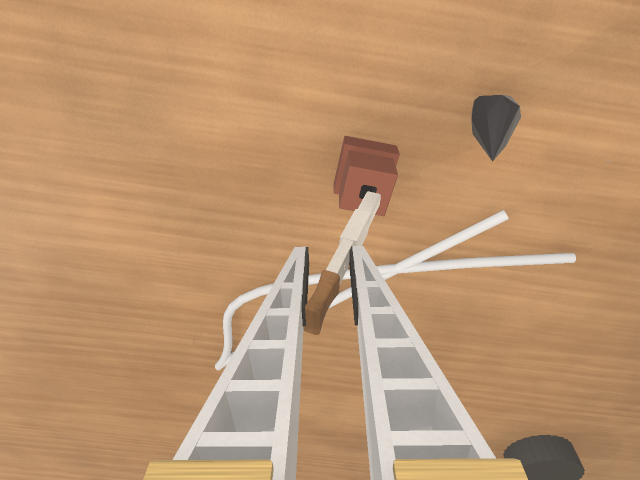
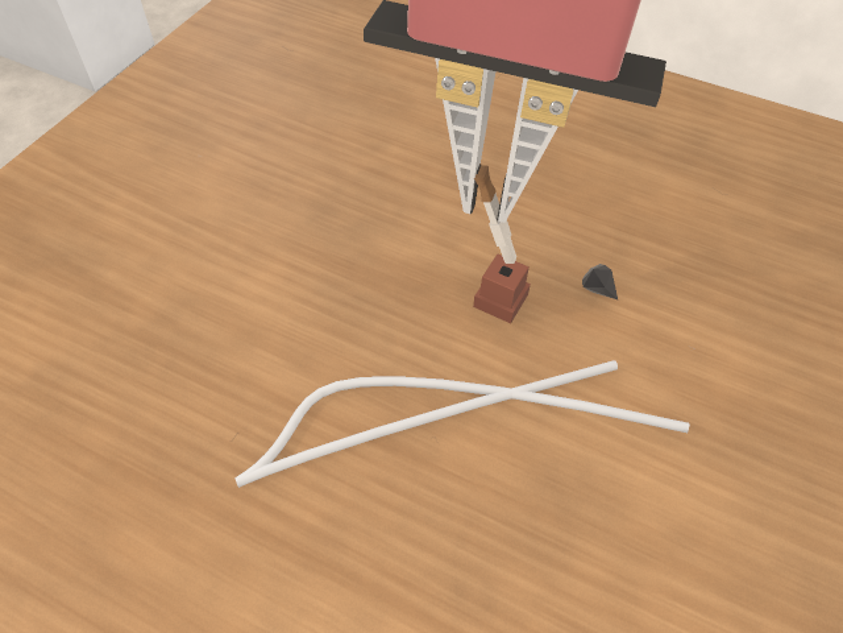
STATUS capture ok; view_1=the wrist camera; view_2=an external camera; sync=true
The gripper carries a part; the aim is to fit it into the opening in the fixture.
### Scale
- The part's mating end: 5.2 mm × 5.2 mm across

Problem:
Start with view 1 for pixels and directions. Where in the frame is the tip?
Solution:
(373, 198)

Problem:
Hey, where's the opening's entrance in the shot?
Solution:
(367, 192)

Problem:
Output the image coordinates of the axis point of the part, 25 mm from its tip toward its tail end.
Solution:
(351, 240)

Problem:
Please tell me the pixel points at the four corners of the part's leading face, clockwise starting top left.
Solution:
(366, 190), (381, 193), (379, 206), (365, 203)

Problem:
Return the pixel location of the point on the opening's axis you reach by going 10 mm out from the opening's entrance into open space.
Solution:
(369, 206)

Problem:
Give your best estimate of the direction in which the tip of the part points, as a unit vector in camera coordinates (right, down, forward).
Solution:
[0.36, -0.59, 0.72]

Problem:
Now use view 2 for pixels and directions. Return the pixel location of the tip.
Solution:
(510, 259)

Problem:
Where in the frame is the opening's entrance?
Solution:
(505, 271)

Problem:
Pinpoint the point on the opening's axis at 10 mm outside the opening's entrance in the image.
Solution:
(508, 258)

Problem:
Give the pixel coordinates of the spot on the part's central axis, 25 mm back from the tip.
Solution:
(498, 224)

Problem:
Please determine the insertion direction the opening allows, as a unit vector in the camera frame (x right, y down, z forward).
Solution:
[-0.01, 0.59, 0.81]

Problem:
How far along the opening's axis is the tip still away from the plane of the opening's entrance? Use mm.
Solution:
7.4 mm

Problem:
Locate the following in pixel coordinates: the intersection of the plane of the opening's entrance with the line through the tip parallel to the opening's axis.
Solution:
(509, 269)

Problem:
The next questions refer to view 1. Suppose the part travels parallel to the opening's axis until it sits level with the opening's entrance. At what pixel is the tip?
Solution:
(371, 188)

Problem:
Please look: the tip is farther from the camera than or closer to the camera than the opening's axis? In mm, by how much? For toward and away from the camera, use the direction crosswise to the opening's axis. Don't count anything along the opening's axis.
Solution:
1.4 mm closer

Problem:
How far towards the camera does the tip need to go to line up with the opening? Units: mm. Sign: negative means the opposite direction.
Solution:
-1.4

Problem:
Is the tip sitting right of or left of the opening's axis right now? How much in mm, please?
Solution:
1.6 mm right

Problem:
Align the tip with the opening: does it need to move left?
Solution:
yes

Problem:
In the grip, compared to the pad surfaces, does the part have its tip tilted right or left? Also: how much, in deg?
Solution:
21° right

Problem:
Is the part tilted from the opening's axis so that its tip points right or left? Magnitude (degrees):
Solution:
19° right

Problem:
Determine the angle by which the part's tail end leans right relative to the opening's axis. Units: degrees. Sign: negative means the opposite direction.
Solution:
-19

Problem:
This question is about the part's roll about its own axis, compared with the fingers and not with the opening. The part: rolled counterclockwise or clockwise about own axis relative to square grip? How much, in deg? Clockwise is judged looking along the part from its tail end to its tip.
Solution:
3° clockwise
